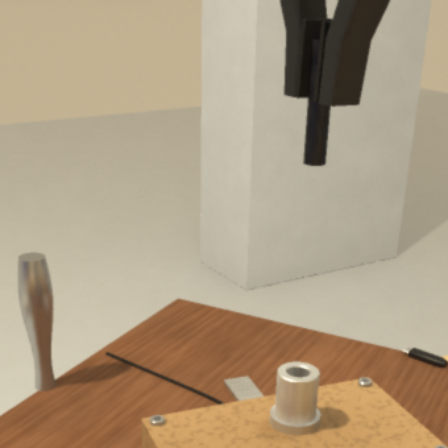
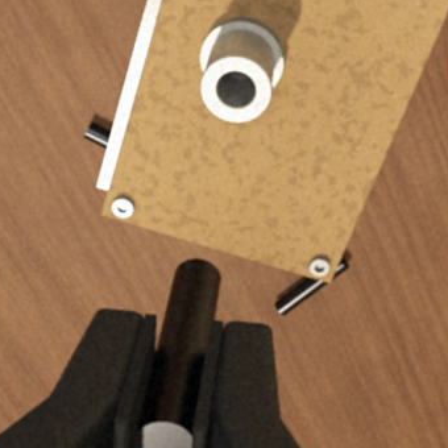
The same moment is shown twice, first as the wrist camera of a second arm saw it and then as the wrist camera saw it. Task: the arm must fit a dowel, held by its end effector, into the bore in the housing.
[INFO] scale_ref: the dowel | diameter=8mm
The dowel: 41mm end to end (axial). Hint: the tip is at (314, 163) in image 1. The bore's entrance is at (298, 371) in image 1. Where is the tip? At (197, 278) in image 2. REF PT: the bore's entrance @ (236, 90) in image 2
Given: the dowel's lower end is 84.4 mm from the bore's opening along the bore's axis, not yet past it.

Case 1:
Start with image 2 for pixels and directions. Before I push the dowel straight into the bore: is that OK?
Yes. It's lined up and straight, so guide it straight in.
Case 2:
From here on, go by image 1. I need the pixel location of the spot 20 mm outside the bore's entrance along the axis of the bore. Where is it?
(302, 327)
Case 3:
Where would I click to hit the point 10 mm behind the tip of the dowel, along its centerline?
(316, 134)
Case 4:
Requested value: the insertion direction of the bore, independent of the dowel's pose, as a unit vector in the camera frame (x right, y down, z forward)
[-0.02, 0.87, 0.50]
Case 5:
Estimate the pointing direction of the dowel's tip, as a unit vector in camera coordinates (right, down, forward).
[-0.02, 0.86, 0.50]
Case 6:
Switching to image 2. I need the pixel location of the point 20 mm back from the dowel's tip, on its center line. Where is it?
(183, 350)
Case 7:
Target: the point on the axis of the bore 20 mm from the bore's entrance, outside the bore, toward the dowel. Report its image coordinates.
(229, 123)
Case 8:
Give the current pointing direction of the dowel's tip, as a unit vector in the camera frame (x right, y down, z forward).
[-0.03, -0.51, 0.86]
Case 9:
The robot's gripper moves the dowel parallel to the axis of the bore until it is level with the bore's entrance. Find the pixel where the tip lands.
(235, 91)
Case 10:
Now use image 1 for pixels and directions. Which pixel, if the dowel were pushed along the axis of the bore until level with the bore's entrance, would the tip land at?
(298, 371)
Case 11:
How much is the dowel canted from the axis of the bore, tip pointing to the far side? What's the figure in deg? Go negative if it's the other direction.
0
